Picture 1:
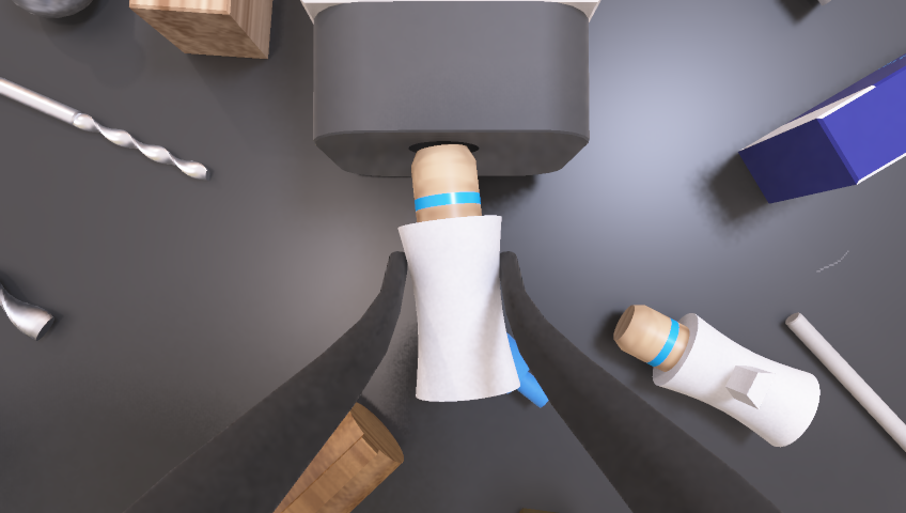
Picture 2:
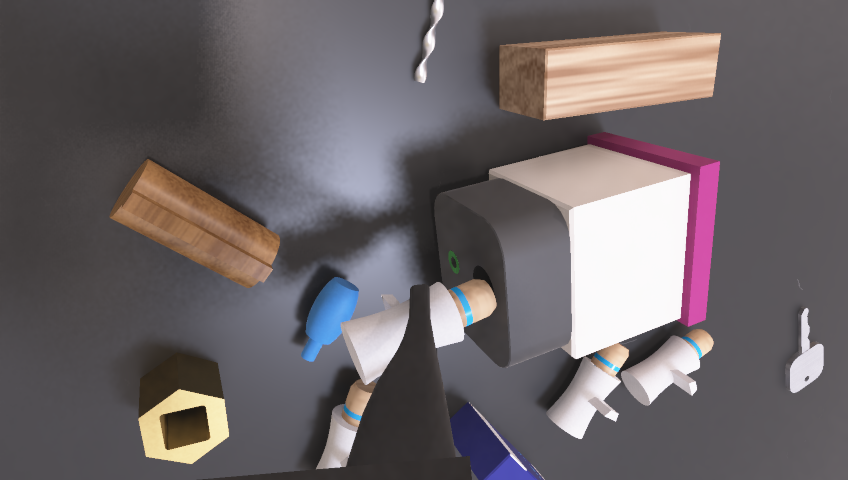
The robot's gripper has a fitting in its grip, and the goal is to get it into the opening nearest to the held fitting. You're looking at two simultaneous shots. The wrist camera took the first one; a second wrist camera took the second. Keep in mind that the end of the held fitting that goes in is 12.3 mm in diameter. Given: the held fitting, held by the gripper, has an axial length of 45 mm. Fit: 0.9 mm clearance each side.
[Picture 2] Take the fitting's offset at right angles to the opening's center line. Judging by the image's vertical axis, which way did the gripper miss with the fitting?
Down
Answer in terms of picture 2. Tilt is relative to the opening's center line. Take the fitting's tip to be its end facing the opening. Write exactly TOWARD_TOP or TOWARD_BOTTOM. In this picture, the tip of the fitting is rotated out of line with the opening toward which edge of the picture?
TOWARD_TOP
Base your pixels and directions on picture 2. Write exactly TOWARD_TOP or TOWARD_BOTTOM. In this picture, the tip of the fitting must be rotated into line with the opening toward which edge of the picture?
TOWARD_BOTTOM
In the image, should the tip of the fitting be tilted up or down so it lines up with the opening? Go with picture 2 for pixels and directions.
down
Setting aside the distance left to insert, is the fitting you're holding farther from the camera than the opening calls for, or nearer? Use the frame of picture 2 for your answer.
Nearer
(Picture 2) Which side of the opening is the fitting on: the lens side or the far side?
the lens side
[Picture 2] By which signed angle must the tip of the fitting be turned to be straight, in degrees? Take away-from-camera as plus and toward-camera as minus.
+3°
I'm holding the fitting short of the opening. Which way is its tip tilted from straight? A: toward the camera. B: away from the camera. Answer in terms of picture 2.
A
